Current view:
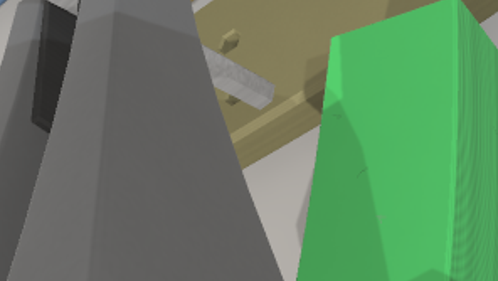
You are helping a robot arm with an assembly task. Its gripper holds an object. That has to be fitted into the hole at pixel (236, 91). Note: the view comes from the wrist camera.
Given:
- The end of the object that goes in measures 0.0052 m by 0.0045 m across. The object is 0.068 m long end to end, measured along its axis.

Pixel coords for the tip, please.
x=264, y=95
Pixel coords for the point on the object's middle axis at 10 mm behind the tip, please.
x=222, y=72
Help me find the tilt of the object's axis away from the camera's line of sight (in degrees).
46°
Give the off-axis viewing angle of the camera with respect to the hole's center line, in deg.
53°
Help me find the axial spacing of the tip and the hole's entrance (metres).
0.0181 m
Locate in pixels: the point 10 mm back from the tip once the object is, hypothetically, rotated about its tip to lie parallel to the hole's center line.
x=225, y=62
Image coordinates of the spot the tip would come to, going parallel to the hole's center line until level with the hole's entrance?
x=325, y=145
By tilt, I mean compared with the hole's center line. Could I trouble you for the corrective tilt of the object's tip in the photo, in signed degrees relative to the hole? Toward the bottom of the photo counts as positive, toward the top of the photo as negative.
+9°
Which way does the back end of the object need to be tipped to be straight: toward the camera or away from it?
The back end needs to be tipped away from the camera.
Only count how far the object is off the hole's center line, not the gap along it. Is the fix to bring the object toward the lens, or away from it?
Away from the lens, 30.0 mm.
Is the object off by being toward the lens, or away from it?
Toward the lens, 30.0 mm.
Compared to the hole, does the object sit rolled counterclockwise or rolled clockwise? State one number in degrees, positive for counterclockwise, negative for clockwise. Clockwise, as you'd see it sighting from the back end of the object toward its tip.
2
